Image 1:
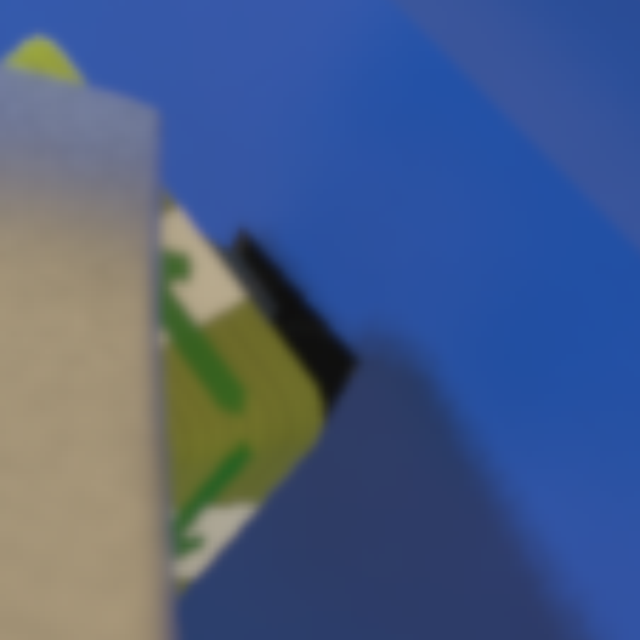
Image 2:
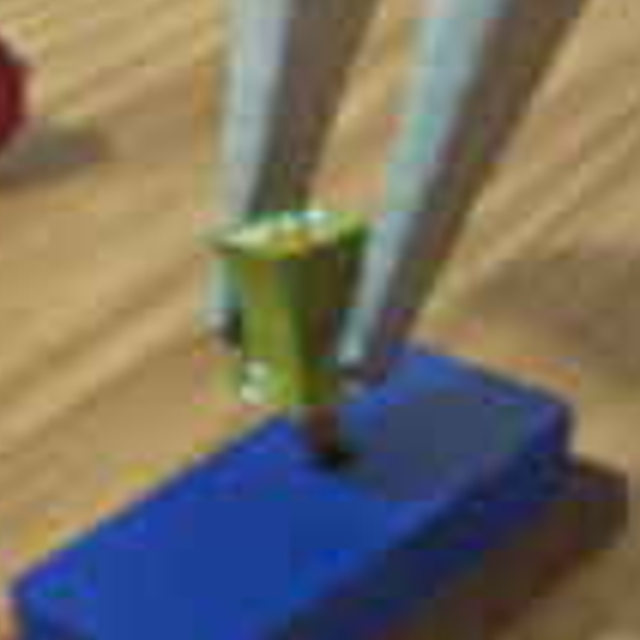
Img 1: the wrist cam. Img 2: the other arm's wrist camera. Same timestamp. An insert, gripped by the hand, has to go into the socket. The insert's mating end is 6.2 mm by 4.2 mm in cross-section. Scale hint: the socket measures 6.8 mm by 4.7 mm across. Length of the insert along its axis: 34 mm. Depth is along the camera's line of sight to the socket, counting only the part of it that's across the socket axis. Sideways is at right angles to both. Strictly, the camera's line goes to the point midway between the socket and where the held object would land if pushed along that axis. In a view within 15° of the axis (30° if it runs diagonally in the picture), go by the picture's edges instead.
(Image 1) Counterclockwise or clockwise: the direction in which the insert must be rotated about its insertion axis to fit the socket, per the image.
counterclockwise
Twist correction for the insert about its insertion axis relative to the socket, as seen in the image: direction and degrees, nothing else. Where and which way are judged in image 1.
counterclockwise 7°
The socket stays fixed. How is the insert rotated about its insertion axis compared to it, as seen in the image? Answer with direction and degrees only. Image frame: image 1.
clockwise 7 degrees
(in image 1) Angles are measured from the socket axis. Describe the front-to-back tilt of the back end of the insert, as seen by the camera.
Leaning toward the camera
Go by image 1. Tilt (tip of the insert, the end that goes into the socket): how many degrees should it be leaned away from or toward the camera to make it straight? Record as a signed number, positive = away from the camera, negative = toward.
-8°
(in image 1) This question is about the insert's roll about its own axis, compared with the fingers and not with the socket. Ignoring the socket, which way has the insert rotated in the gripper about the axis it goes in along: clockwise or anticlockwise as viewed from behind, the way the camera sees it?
clockwise
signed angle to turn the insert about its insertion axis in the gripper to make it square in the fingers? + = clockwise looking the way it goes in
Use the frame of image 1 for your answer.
-19°
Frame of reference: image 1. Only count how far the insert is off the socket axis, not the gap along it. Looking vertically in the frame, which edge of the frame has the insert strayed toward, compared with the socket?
The top edge
